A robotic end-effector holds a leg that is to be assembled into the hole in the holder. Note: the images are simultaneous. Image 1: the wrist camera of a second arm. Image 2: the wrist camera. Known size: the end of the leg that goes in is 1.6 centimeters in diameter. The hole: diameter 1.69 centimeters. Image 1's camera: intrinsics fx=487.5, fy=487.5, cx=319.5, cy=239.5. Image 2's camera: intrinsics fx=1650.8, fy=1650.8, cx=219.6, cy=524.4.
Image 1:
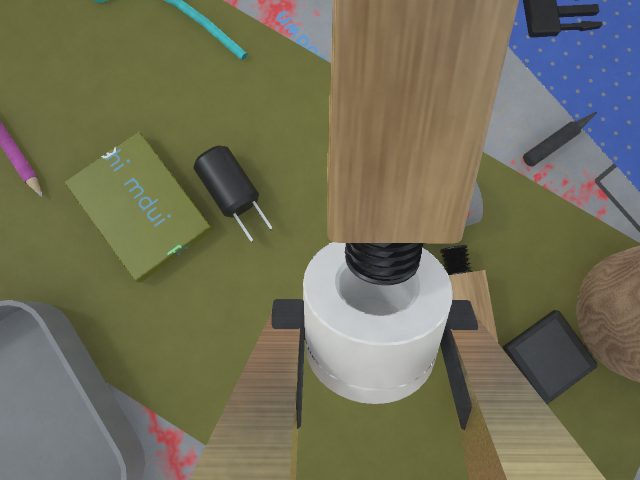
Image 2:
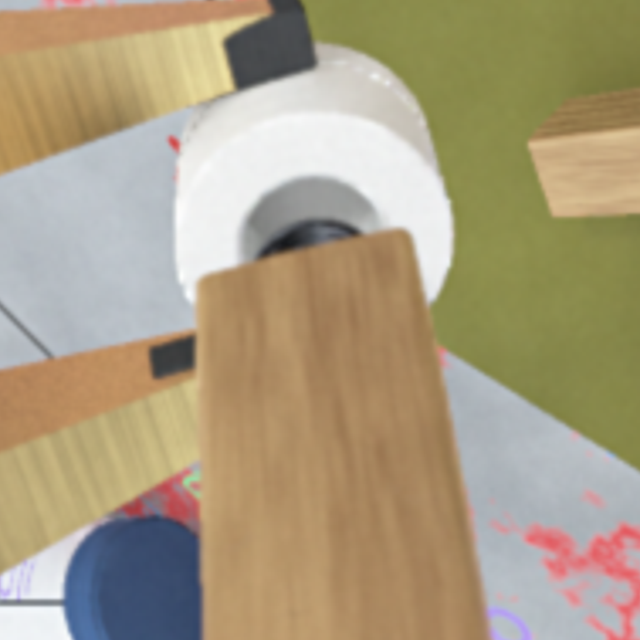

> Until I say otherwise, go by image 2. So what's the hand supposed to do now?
It's lined up and straight, so slide it straight in.
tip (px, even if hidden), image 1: [381, 259]
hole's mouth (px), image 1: [377, 282]
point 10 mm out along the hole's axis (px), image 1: [381, 249]
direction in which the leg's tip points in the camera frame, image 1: [0.00, 0.73, 0.68]
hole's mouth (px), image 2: [314, 247]
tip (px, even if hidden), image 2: [317, 278]
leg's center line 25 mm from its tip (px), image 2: [329, 391]
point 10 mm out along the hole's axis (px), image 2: [318, 286]
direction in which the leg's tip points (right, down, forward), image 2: [0.00, -0.58, 0.81]
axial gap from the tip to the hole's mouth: 7.2 mm
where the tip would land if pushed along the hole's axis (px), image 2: [314, 250]
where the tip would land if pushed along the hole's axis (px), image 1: [378, 282]
